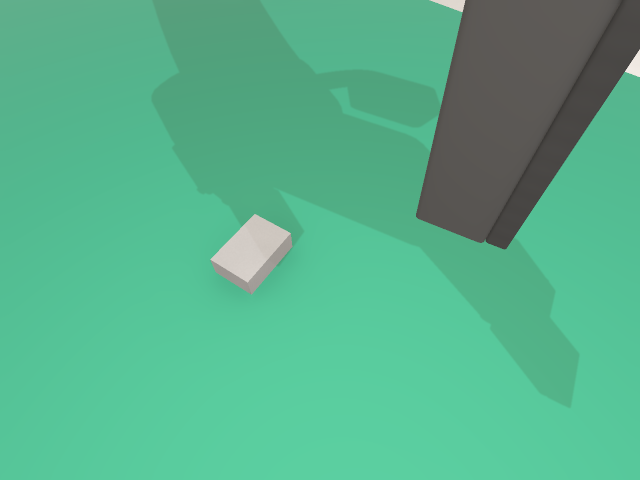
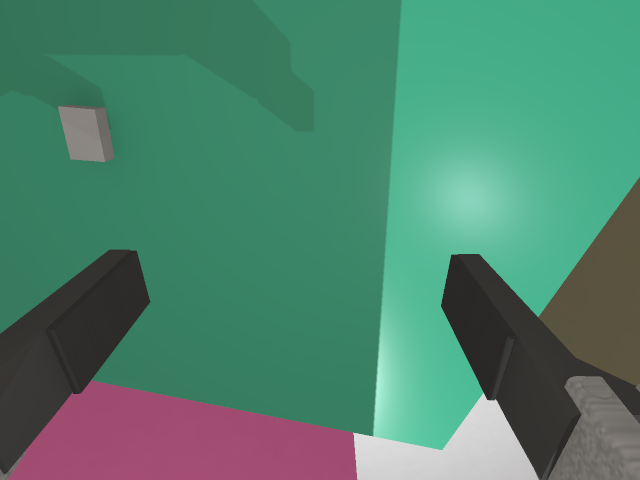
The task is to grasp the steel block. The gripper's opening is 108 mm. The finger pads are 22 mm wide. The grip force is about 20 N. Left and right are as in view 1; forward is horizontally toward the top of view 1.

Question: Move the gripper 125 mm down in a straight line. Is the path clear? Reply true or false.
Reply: false
